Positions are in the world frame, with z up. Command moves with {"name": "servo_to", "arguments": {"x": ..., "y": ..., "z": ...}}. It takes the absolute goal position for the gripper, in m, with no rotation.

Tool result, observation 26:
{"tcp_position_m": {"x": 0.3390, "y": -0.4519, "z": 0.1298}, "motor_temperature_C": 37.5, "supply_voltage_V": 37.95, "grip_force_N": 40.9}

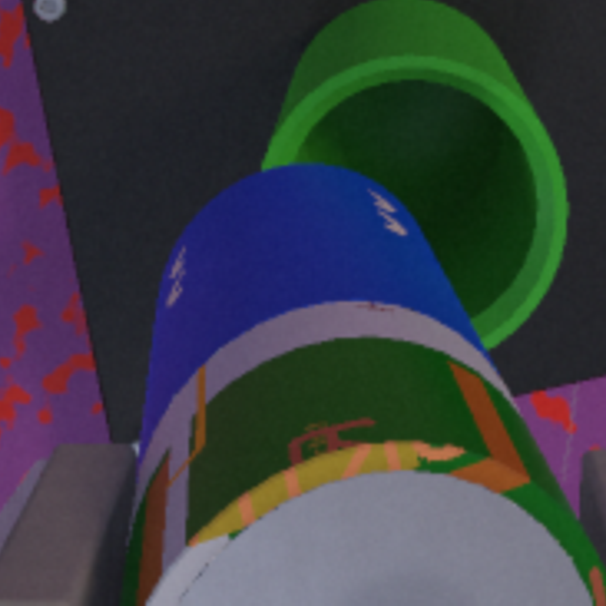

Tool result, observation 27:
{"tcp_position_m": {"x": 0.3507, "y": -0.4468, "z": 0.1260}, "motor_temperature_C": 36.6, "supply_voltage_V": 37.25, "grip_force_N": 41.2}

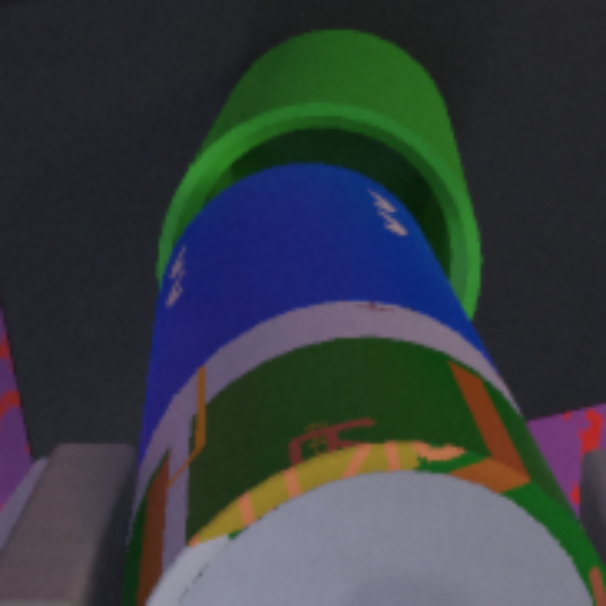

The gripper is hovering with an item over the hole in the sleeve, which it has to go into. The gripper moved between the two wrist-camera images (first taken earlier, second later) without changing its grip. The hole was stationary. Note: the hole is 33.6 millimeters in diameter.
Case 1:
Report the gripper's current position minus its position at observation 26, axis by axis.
{"x": 0.0117, "y": 0.0051, "z": -0.0038}
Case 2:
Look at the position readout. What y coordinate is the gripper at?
-0.4468 m
